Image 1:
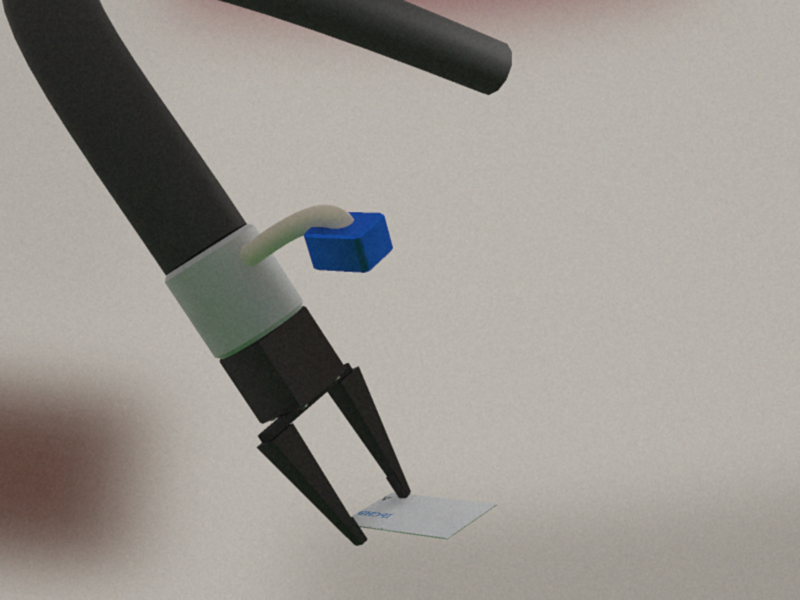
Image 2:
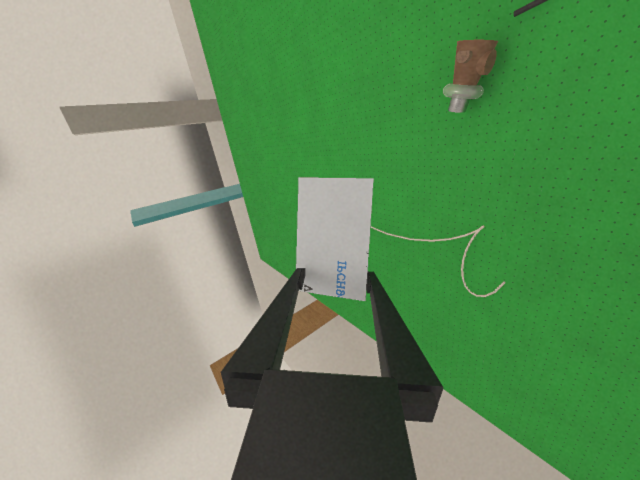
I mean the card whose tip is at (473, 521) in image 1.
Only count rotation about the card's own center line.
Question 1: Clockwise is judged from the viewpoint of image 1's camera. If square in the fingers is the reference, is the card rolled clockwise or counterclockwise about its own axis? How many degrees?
Clockwise, 14°
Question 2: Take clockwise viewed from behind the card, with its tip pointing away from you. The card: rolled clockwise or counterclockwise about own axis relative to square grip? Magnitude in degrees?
Counterclockwise, 14°
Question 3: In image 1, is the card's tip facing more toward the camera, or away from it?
Toward
